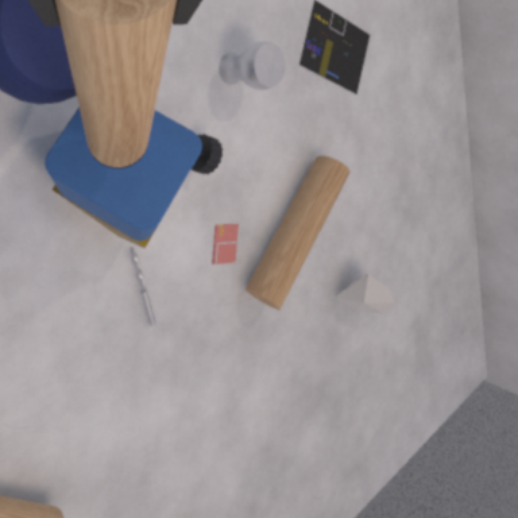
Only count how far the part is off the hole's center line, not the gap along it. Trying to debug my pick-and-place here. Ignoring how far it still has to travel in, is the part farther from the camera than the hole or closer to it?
Closer
